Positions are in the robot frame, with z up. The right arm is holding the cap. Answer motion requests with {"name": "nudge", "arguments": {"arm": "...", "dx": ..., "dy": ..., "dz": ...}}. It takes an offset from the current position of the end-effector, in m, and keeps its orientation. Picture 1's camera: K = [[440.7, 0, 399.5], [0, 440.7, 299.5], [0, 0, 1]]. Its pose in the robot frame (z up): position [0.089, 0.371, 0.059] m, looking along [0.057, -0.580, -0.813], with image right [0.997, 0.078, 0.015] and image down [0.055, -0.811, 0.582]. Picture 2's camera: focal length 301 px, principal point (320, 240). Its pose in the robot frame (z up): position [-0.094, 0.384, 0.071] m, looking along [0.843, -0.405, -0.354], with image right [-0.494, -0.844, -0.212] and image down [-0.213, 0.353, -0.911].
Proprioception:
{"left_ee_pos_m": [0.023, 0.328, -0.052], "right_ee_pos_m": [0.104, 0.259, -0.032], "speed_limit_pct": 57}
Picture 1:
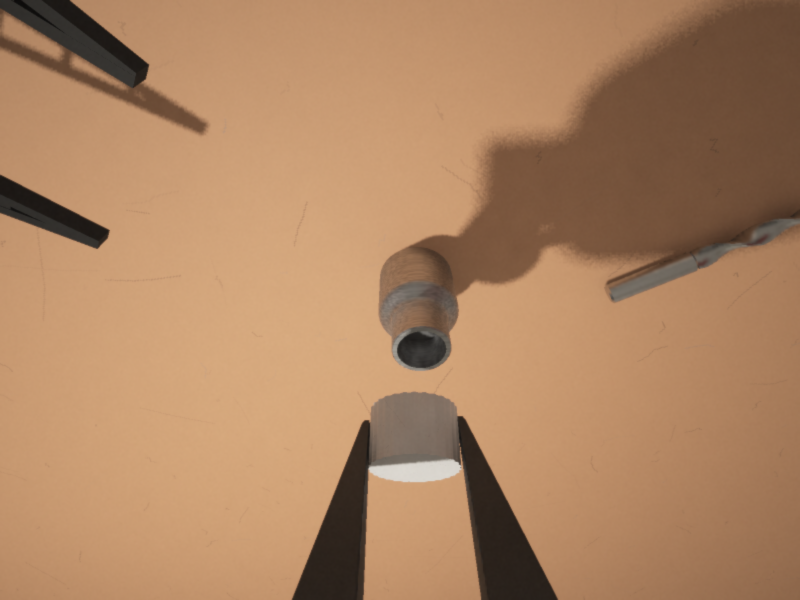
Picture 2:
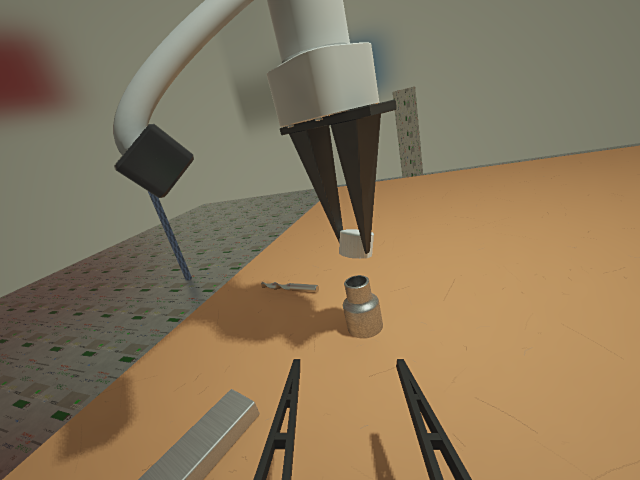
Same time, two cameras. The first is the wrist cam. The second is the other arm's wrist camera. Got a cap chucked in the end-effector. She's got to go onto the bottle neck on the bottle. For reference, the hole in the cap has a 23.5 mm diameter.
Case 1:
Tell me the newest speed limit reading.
57%
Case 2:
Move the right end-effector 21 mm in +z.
{"name": "nudge", "arguments": {"arm": "right", "dx": 0.000, "dy": 0.000, "dz": 0.021}}
